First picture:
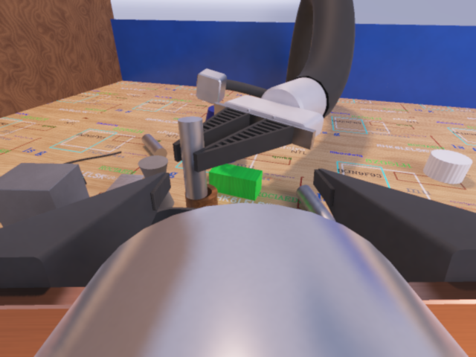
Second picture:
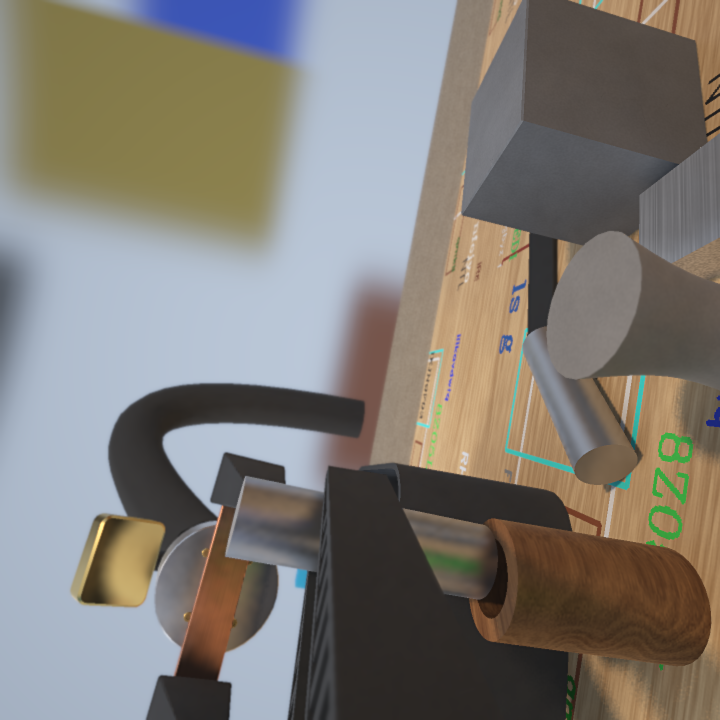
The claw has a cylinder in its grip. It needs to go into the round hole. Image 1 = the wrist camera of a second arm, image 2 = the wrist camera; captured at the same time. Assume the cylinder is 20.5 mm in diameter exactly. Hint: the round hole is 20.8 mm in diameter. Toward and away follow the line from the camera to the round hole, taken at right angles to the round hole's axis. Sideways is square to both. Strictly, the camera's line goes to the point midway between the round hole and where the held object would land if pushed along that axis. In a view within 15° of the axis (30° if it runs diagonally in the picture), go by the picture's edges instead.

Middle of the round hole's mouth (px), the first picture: (201, 191)
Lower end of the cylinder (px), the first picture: (196, 194)
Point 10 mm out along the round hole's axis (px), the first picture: (200, 183)
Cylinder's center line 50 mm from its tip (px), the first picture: (192, 143)
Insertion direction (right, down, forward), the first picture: [-0.01, 0.86, 0.52]
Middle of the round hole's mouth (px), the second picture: (490, 576)
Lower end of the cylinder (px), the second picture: (478, 560)
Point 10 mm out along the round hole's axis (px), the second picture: (456, 571)
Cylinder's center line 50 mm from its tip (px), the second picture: (313, 529)
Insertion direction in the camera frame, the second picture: [0.97, 0.20, 0.12]
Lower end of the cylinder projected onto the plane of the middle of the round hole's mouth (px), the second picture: (482, 561)
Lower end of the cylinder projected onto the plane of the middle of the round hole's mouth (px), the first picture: (196, 195)
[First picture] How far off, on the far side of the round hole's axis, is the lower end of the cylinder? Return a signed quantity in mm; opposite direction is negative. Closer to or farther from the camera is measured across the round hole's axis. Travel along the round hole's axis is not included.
-5.0
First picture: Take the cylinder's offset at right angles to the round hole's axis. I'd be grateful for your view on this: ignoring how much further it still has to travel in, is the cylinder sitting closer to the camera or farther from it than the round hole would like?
closer
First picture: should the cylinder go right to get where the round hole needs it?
yes
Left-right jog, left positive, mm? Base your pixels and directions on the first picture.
-4.5 mm
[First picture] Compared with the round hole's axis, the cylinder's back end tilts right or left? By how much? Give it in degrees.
Left, 1°
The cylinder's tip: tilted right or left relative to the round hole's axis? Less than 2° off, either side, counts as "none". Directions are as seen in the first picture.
none
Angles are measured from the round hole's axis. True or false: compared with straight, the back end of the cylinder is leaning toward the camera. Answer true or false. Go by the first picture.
false
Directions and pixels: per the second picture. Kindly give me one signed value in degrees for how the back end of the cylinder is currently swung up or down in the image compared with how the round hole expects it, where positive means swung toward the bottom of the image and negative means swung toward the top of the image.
-2°
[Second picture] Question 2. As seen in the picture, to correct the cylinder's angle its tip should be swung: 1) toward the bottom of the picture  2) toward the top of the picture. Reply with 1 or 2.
2
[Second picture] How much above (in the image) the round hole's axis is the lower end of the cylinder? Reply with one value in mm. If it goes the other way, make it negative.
3.7
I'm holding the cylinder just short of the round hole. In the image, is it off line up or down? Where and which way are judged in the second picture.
up
